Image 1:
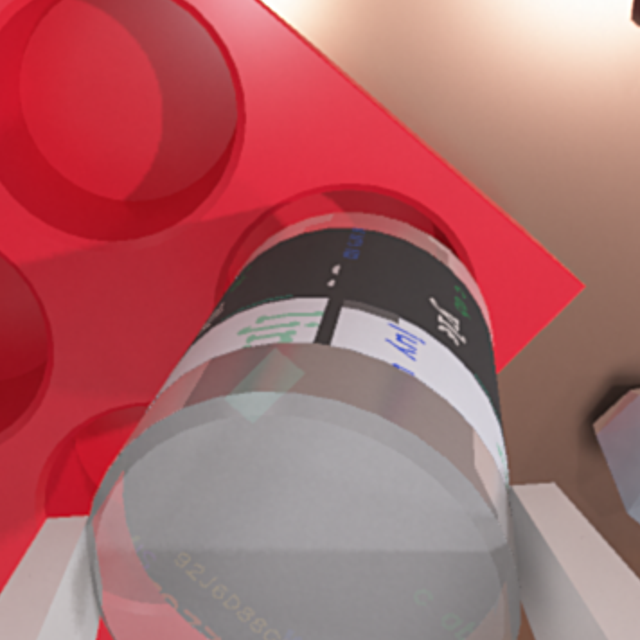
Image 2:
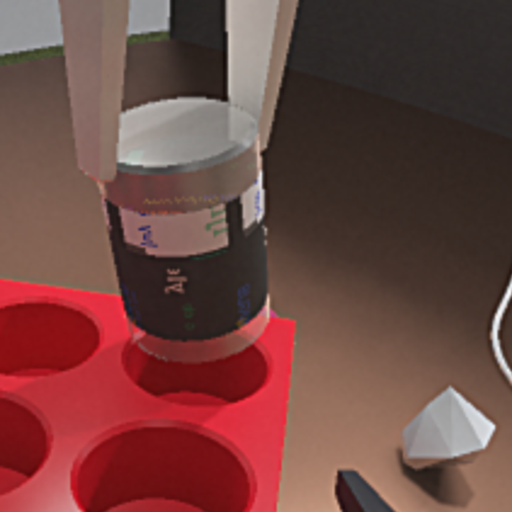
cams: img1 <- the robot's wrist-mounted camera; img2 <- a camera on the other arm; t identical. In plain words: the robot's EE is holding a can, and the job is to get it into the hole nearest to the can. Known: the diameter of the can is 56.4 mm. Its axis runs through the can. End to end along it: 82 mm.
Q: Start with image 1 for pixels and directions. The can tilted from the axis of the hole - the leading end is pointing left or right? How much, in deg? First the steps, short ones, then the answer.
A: Leading end at (354, 337)
50 mm back along its center line: (322, 464)
If it were straight, that would be at (389, 462)
The difference has a component of 64.5 px left
At about 6.29 px/mm, that's 64.5 / 6.29 = 10.3 mm
Its back end leans asin(10.3 / 50) = 12° that way, so its leading end points right
=> 12° right
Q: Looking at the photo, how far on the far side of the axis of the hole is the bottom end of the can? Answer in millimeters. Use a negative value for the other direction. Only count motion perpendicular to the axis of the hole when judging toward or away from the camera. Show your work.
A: Image 1: leading end at (354, 337), hole at (345, 312)
Image 2: leading end at (198, 317), hole at (197, 358)
Let g be the gap along the axis, d the offset away from image 1's camera, and s the offset to the right in image 1
s ≈ 0.4 mm
In image 1 it looks 5.5 mm out along the axis: 0.38 g + 0.92 d = 5.5
In image 2 it looks 16.3 mm out along the axis: 0.82 g - 0.37 d + 0.44 s = 16.3
Solving: g = 18.8 mm, d = -1.8 mm
=> -1.8
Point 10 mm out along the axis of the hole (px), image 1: (350, 329)
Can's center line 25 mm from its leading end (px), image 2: (191, 266)
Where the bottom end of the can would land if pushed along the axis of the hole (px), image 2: (195, 356)
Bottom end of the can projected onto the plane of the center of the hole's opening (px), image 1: (345, 305)
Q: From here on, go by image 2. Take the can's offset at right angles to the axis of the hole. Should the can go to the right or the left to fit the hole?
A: It should go to the right.
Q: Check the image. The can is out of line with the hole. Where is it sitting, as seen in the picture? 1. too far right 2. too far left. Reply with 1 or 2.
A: 2
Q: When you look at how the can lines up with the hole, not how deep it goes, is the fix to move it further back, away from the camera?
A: No
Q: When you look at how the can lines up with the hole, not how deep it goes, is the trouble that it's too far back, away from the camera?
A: Yes
